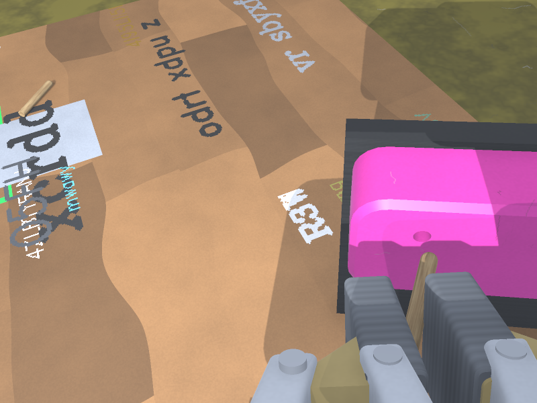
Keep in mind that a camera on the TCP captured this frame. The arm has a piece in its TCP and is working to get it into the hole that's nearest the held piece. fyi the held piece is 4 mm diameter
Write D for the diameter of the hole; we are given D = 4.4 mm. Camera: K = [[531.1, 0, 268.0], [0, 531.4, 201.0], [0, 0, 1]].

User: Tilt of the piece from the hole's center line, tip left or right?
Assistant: right
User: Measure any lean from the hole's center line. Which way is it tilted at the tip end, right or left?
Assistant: right
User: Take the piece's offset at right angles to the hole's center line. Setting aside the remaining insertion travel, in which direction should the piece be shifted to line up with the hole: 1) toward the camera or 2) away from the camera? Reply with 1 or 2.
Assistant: 2
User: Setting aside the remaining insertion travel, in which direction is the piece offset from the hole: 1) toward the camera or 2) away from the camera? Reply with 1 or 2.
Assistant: 1
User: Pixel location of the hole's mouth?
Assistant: (422, 236)
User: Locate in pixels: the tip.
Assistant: (430, 254)
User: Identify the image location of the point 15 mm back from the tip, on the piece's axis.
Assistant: (418, 306)
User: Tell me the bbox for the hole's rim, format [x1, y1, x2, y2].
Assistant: [413, 231, 431, 241]
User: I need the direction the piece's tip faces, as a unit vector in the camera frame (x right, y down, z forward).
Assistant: [0.36, -0.71, 0.60]
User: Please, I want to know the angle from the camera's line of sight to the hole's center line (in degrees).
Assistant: 52
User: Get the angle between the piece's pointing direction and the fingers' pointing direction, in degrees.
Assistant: 35
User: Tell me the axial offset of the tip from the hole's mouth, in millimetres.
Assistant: 6.8
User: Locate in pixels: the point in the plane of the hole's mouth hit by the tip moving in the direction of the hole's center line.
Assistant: (428, 231)
